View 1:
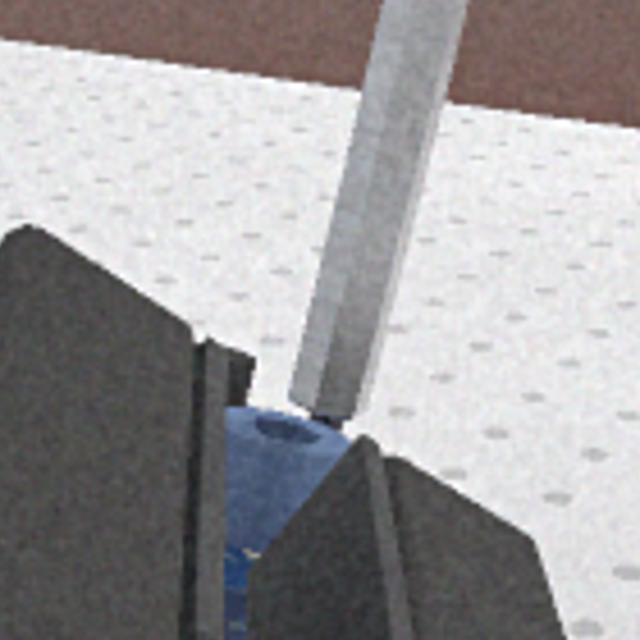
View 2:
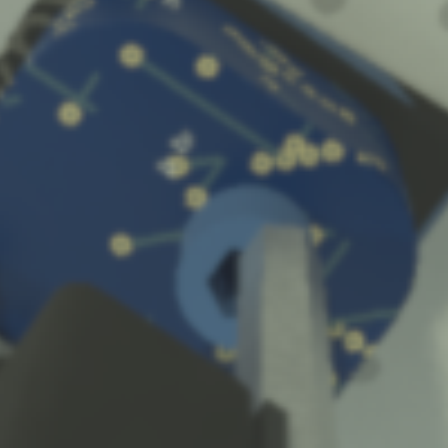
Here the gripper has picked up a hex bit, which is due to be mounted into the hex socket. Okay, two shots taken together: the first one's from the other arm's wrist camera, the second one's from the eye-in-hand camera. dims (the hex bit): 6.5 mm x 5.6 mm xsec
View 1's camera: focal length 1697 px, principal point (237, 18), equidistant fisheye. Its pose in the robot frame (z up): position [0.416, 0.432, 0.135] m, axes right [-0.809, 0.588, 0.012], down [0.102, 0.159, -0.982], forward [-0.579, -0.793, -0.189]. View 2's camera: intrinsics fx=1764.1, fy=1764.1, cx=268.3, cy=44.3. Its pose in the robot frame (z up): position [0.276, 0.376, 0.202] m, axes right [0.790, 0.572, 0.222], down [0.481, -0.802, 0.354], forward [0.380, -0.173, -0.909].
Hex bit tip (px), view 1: (325, 409)
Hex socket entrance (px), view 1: (283, 430)
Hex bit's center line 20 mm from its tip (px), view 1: (387, 160)
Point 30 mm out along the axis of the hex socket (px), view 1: (373, 65)
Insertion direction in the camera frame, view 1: [-0.23, 0.97, 0.02]
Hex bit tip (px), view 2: (280, 258)
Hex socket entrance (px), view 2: (247, 284)
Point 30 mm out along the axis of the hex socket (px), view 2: (241, 442)
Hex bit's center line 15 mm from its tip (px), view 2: (282, 327)
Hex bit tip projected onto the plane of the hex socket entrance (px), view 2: (280, 244)
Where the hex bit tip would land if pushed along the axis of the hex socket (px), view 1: (315, 449)

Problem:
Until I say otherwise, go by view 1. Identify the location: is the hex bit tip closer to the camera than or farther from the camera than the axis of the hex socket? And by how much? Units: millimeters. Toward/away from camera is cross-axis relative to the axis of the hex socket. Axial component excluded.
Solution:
3.4 mm closer

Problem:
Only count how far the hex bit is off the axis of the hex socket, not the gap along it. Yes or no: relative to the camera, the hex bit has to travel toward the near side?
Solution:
No

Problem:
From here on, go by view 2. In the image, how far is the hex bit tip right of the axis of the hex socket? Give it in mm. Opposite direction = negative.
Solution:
+2.7
